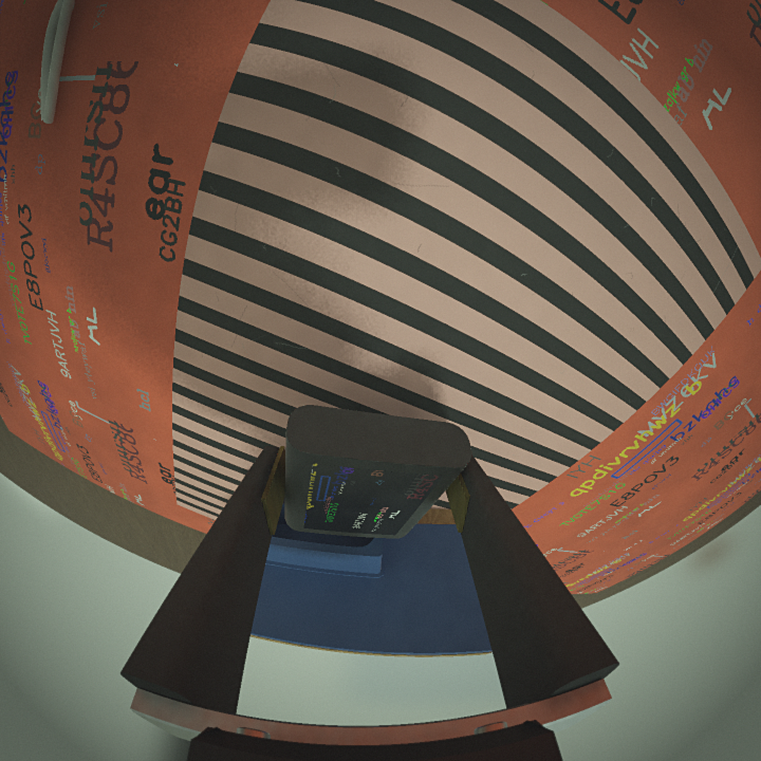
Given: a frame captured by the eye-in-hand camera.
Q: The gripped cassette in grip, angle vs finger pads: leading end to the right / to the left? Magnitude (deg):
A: 11.7 degrees left

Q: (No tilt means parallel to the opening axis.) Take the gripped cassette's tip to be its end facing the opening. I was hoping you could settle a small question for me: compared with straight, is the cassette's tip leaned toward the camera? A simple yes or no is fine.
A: No

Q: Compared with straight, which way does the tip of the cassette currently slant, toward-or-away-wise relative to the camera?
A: Away from the camera

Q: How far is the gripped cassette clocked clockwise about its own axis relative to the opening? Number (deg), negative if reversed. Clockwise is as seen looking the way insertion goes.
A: -5.8

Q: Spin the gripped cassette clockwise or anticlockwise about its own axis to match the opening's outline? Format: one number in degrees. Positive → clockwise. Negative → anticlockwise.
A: 5.8

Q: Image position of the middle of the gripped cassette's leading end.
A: (348, 518)

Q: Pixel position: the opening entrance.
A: (313, 524)

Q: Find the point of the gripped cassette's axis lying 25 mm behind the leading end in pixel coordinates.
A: (358, 495)

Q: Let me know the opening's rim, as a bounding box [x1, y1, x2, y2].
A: [254, 502, 375, 547]

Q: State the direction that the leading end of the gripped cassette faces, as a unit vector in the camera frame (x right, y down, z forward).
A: [-0.23, 0.68, 0.69]

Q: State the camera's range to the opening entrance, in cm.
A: 17.1 cm

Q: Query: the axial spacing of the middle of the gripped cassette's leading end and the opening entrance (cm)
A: 0.87

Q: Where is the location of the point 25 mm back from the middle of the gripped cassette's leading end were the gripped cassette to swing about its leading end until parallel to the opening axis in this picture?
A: (345, 489)

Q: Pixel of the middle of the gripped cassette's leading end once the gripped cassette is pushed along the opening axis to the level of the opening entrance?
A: (349, 526)
